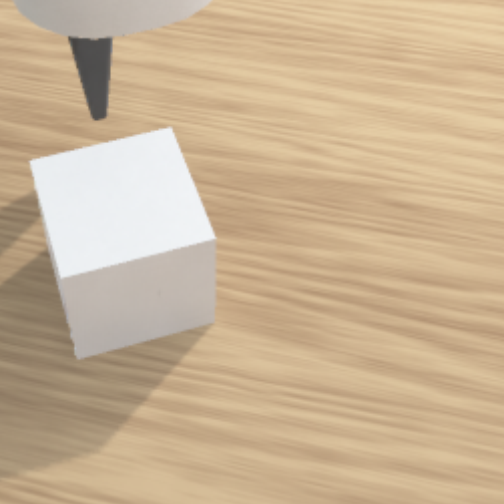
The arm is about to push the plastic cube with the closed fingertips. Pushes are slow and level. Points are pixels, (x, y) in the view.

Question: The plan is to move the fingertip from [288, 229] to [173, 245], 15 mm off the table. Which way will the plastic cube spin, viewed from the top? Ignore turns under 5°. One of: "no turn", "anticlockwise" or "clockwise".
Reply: no turn
